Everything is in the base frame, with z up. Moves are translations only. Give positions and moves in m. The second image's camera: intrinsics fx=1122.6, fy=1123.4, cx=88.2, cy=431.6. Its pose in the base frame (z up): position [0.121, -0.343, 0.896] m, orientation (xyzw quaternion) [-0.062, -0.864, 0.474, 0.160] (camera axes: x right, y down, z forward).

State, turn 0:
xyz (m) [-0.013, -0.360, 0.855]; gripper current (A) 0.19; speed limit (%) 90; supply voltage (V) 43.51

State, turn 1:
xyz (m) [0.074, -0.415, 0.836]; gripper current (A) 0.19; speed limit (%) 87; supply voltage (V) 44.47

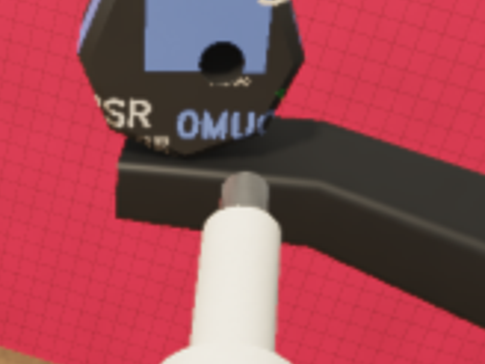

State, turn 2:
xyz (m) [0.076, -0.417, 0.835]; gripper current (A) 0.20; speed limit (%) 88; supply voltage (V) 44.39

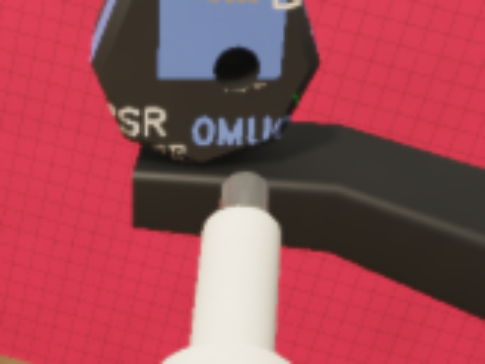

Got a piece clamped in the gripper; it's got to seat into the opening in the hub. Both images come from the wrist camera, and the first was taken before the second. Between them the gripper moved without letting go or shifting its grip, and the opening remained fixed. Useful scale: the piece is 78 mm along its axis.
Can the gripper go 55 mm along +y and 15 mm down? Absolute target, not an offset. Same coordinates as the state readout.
[0.076, -0.362, 0.820]
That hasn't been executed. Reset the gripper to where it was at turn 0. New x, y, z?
[-0.013, -0.360, 0.855]
